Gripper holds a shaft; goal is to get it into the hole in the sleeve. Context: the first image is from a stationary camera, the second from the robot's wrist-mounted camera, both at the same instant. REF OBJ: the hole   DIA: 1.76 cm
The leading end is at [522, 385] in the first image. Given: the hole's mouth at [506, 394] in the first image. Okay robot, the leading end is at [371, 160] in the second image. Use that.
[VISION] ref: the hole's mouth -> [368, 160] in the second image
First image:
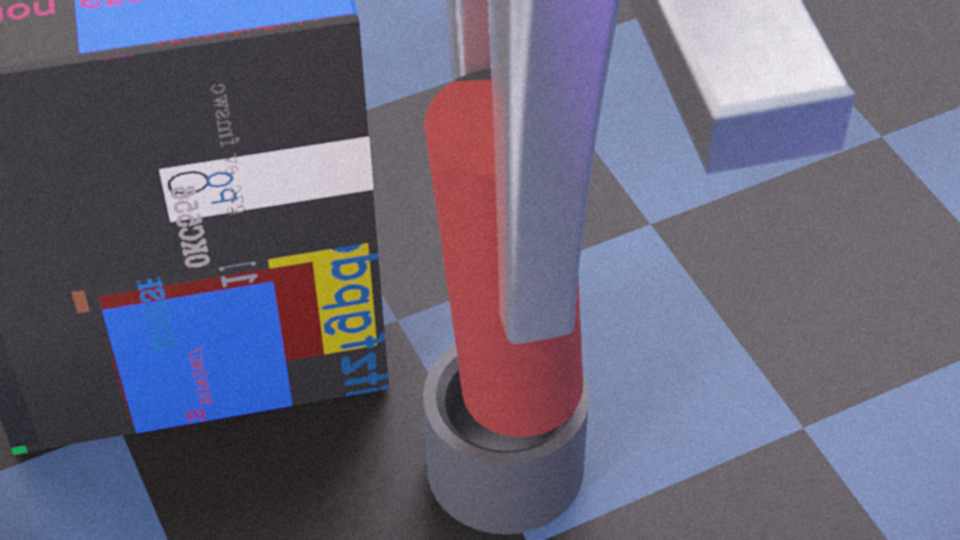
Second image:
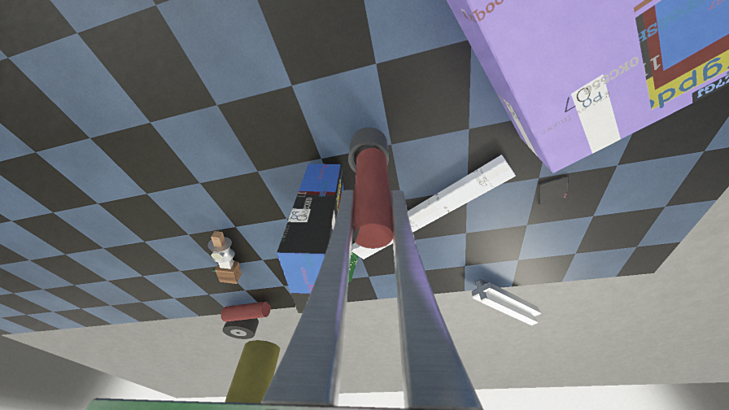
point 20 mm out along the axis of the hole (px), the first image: [506, 305]
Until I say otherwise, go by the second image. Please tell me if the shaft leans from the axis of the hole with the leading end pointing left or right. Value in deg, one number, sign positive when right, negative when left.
-1
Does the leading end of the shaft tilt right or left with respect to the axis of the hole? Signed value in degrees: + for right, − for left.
-1
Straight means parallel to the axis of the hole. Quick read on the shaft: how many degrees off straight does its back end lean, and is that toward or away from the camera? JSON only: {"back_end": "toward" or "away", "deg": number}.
{"back_end": "away", "deg": 4}
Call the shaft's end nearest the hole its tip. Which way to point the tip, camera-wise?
Away from the camera.
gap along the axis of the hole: 0.004 m
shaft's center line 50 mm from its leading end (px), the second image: [372, 229]
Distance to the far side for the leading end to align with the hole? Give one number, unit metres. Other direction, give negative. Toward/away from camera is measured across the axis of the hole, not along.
0.002
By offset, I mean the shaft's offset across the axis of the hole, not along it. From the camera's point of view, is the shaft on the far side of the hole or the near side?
The near side
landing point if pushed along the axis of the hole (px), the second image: [371, 157]
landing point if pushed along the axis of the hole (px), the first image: [522, 402]
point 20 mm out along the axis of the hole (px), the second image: [367, 180]
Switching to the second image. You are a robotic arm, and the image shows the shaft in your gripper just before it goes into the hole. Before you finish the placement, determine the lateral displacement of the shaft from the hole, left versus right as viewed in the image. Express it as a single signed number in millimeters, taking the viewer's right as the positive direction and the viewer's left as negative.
+2 mm
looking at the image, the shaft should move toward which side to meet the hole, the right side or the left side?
the left side
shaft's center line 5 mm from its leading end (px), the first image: [520, 365]
